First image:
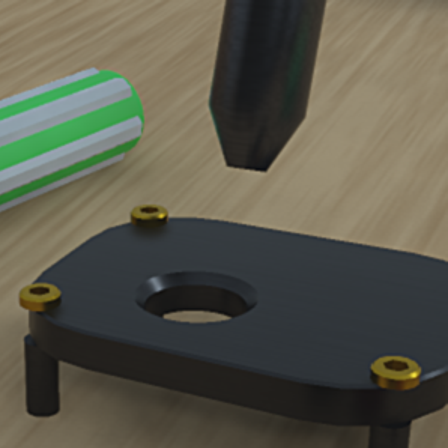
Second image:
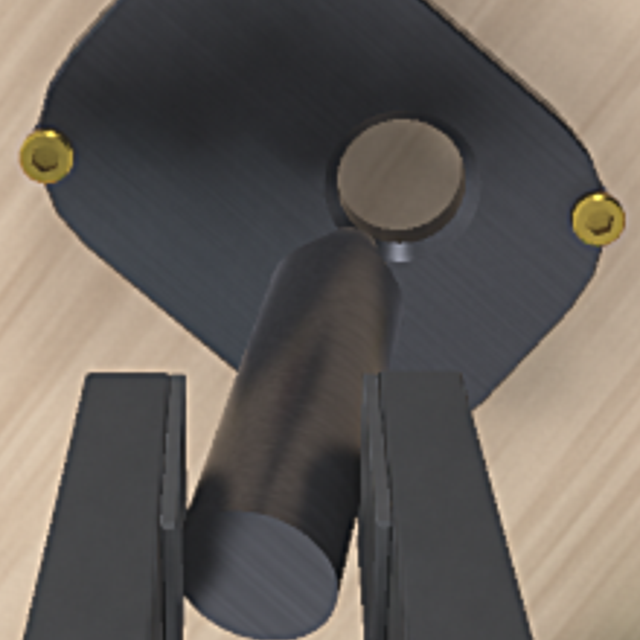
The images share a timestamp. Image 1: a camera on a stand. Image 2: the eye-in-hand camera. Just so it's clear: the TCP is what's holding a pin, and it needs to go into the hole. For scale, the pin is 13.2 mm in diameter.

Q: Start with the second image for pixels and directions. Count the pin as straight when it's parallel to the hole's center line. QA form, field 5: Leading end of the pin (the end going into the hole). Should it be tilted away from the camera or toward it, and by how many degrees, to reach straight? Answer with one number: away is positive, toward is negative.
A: 13°
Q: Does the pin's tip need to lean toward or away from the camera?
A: It needs to lean away from the camera.
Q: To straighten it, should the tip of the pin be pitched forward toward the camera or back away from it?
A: The tip should be pitched back away from the camera.
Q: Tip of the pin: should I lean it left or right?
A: Left.
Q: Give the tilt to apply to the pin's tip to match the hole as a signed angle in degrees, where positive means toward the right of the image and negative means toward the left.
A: -16°
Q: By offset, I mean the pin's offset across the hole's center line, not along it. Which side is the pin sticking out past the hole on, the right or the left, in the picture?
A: left
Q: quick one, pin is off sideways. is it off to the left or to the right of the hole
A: to the left
